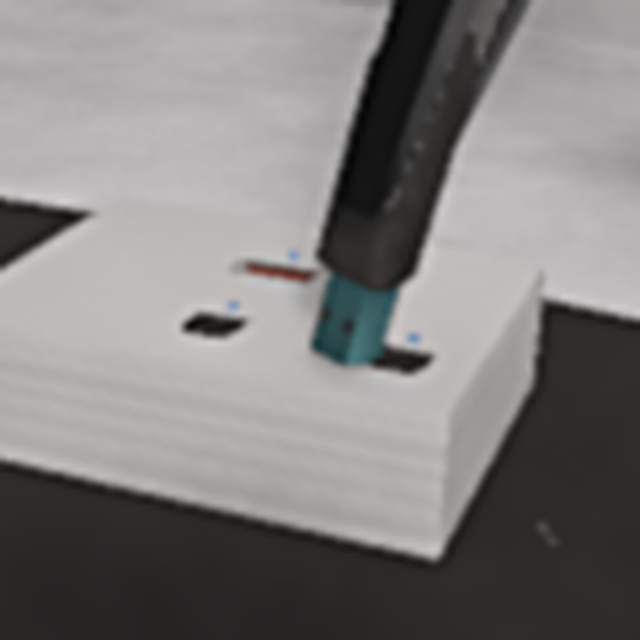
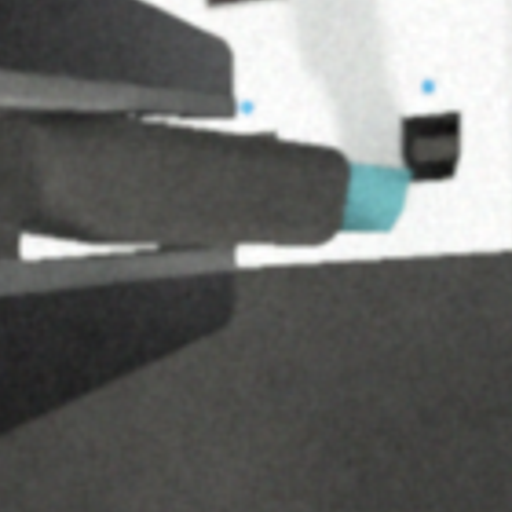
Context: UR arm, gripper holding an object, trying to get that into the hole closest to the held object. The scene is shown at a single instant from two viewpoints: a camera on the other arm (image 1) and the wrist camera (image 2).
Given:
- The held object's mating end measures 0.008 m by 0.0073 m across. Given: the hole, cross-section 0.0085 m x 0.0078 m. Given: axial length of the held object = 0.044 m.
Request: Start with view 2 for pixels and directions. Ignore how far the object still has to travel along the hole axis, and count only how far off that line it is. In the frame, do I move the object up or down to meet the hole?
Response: up
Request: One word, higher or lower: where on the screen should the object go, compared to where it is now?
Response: higher
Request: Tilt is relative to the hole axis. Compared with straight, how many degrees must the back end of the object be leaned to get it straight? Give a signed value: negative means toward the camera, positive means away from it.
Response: +12°
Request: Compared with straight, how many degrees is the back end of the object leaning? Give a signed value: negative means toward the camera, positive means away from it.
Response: -12°
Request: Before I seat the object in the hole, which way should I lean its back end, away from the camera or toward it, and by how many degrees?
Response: Away from the camera, by 12 degrees.
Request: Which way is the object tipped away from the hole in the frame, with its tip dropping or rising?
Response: dropping
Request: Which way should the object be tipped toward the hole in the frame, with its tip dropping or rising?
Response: rising
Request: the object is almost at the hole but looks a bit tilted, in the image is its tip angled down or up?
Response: its tip is angled down.
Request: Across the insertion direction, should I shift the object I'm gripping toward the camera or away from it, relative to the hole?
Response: I should shift it toward the camera.
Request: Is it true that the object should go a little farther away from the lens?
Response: No
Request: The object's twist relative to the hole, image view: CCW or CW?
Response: CW
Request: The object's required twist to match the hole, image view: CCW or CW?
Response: CCW
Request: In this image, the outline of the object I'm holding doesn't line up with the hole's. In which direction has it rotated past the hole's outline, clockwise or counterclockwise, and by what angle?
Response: Clockwise, 11°.
